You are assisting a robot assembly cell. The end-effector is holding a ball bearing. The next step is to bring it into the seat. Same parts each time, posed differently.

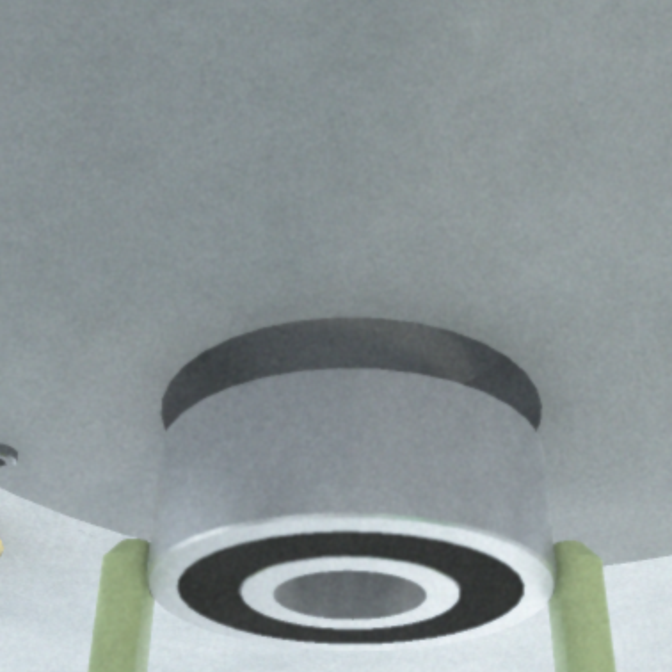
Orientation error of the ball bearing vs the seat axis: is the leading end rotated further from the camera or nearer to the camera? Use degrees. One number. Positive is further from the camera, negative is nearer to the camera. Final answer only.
0

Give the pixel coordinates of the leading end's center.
[350, 469]

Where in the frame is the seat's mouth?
[350, 426]

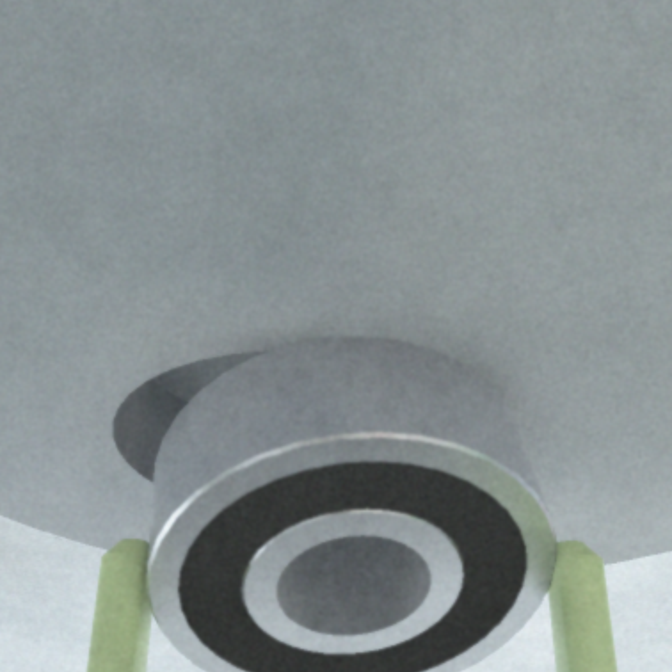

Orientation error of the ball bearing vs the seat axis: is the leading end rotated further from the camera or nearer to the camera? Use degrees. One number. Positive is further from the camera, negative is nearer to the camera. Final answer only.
20

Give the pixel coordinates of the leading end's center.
[340, 487]

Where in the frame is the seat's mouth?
[289, 447]

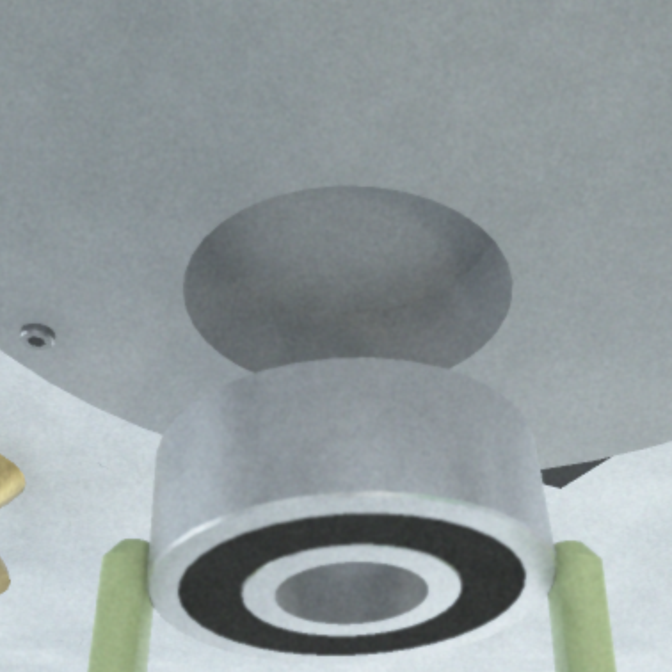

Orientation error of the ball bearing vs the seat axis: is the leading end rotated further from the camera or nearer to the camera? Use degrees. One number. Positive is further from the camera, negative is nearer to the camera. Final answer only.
4

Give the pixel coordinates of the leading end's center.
[345, 473]

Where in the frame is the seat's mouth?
[346, 303]

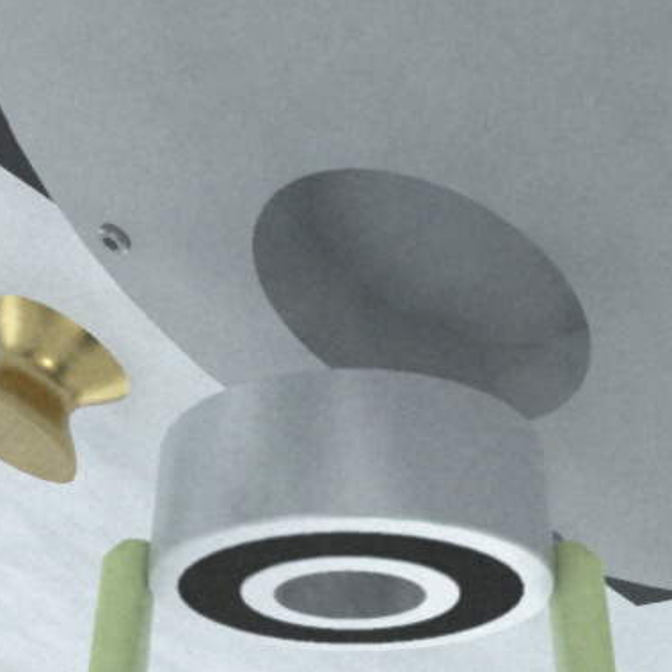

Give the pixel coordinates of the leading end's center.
[350, 469]

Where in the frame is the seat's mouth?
[412, 313]

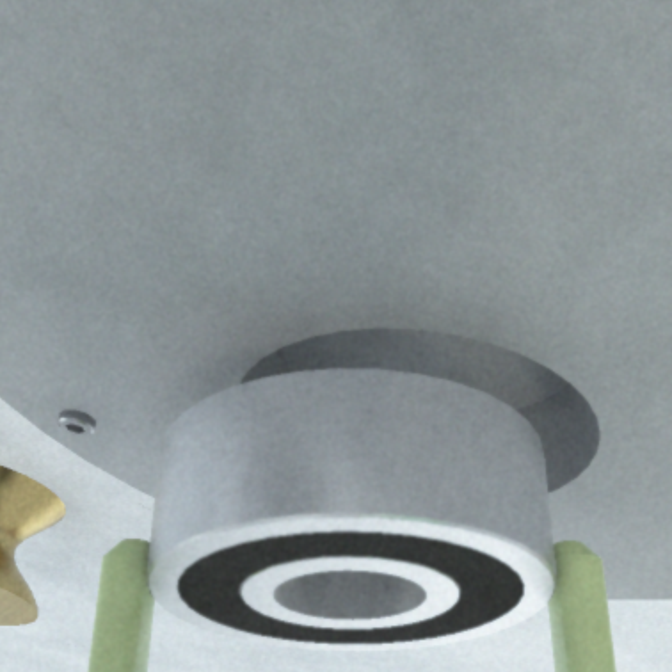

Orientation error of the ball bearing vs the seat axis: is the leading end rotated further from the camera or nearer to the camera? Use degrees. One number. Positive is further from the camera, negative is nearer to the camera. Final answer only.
0

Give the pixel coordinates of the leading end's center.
[350, 469]

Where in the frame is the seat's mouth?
[412, 434]

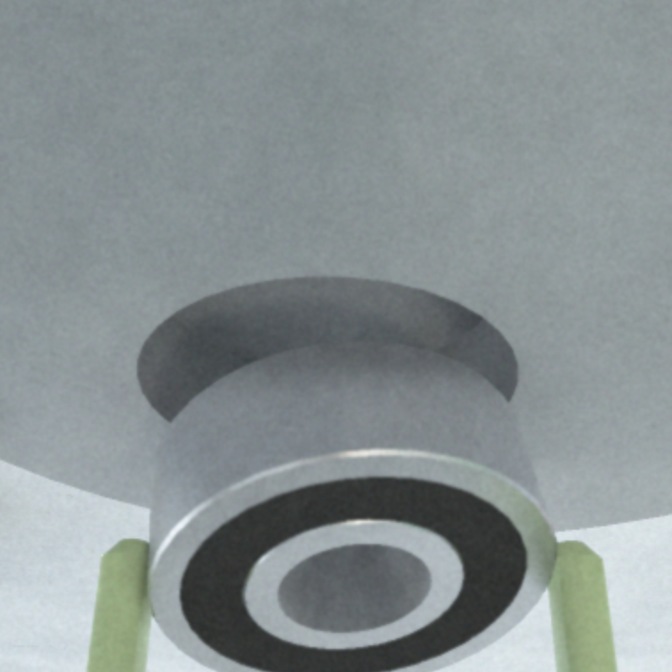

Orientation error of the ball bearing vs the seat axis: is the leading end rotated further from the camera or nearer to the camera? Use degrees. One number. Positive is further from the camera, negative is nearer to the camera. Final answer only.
17

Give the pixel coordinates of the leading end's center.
[338, 482]

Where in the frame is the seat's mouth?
[327, 388]
